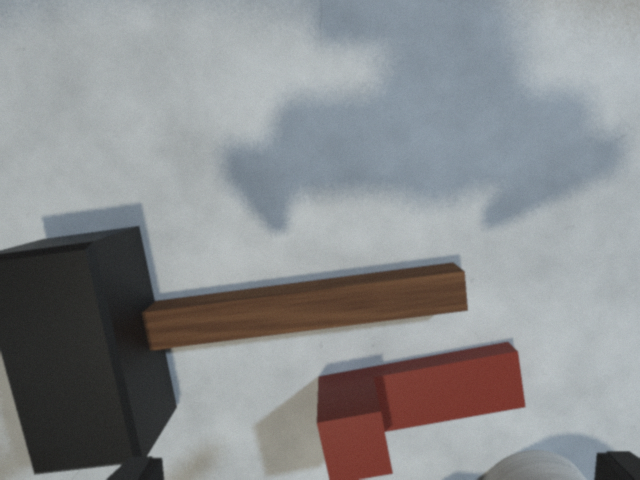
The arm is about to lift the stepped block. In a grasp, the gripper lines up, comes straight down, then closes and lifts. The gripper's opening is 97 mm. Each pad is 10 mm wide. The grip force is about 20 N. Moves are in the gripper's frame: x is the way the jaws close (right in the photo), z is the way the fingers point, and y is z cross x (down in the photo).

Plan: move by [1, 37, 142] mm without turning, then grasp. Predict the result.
The fingers miss it, and close on air.

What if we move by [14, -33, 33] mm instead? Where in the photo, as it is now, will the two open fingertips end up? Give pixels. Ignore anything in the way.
[244, 293] and [584, 287]

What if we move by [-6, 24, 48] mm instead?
[203, 444] and [487, 440]

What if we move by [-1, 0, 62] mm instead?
[223, 358] and [489, 354]

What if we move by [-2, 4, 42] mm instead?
[207, 395] and [508, 391]

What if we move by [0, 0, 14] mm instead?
[184, 439] and [561, 435]
